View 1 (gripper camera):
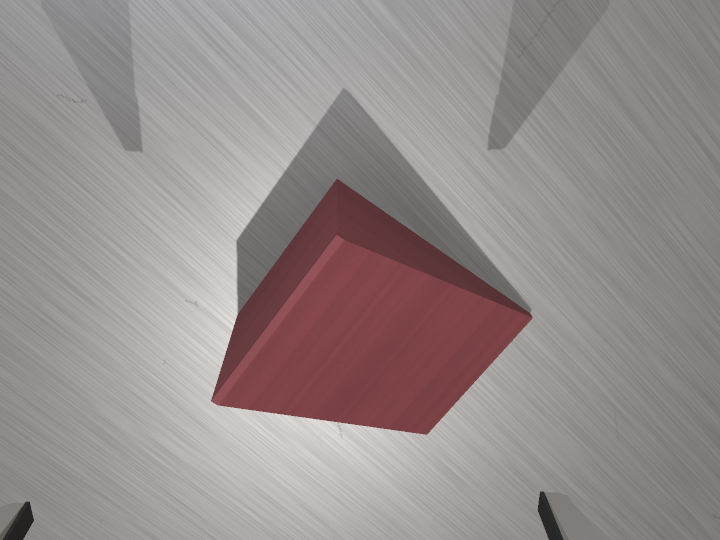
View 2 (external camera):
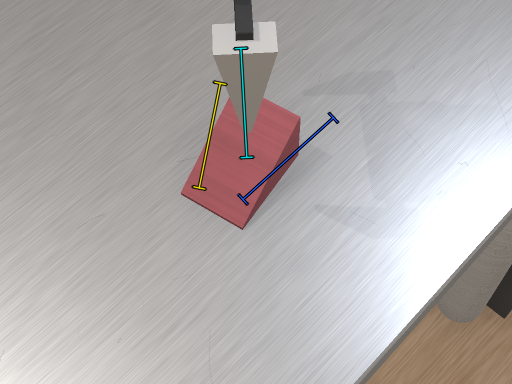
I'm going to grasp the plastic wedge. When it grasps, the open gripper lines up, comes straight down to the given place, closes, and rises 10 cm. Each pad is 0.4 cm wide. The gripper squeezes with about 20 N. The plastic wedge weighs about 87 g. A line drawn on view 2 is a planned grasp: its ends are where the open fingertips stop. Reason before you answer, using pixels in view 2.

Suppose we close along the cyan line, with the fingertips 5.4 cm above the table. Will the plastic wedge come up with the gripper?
Open fingertips: (240, 48) and (246, 157)
Way in: clear.
Between the pads: nothing. They close 0.7 cm short of it.
Answer: No.
